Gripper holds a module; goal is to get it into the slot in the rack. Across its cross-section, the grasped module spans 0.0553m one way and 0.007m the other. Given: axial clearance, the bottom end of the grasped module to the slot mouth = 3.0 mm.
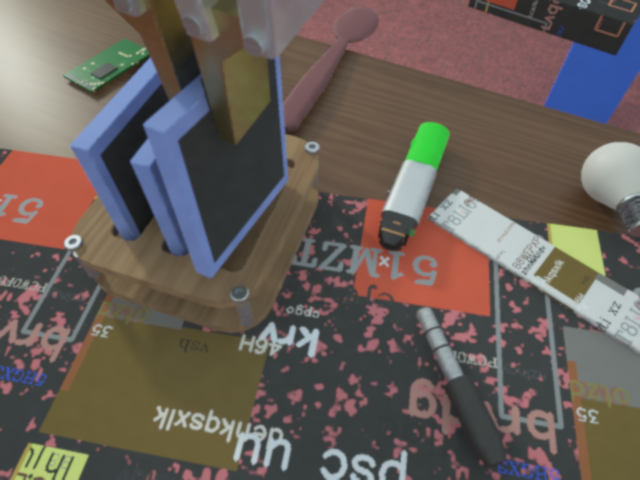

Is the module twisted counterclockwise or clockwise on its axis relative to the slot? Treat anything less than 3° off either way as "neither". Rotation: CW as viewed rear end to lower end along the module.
clockwise
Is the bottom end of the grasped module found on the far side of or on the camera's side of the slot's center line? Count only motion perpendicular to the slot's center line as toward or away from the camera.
camera's side
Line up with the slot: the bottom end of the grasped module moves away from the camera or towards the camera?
away
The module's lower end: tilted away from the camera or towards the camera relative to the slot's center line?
towards
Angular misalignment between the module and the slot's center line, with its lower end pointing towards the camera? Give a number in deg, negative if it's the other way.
2
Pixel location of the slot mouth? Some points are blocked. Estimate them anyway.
[256, 208]
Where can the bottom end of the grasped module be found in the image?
[245, 221]
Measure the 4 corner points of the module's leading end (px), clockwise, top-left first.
[274, 173], [289, 179], [211, 279], [195, 271]
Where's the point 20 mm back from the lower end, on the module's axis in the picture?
[238, 185]
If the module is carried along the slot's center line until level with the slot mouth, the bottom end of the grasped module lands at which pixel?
[246, 226]
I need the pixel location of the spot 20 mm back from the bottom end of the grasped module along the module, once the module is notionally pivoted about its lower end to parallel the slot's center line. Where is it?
[238, 186]
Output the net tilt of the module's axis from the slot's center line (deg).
2
